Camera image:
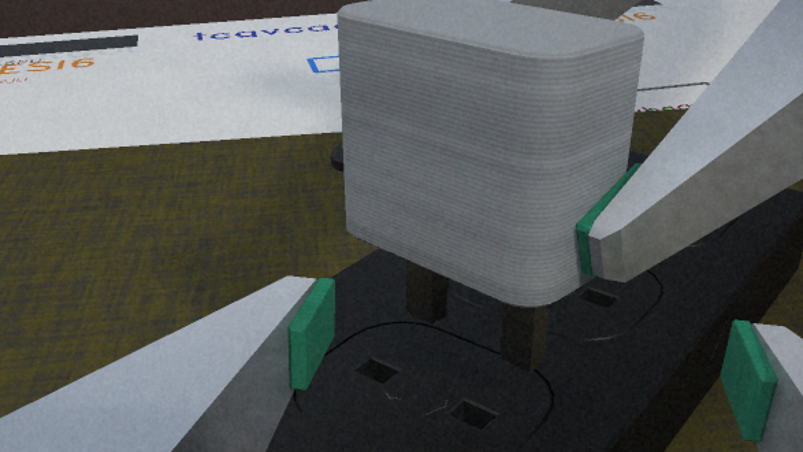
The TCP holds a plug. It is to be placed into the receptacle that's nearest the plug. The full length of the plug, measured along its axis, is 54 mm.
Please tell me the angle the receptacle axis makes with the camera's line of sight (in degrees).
52

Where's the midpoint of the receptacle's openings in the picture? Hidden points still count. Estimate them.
(422, 390)

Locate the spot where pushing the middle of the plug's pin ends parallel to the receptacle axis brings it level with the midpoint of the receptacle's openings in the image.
(471, 386)

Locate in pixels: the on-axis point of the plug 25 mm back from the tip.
(477, 207)

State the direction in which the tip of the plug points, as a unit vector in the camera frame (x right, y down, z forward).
[-0.02, 0.87, 0.50]

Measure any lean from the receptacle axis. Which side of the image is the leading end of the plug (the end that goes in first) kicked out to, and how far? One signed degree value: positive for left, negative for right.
2°

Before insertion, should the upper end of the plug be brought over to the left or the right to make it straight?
left

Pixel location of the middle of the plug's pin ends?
(472, 338)

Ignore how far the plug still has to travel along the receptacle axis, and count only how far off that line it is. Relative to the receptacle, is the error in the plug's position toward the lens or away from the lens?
Away from the lens

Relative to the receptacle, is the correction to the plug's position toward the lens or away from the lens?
Toward the lens

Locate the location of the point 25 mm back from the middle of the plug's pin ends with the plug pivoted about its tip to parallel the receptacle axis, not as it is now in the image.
(473, 210)

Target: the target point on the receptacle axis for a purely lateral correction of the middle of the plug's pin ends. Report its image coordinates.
(421, 342)

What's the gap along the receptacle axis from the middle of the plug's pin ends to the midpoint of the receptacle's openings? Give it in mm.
11 mm

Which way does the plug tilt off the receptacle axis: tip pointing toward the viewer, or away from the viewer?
Toward

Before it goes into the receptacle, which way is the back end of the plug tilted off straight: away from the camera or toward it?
The back end is tilted 3° away from the camera.

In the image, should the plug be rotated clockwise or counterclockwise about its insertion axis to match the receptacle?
counterclockwise

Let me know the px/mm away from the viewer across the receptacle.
3.4
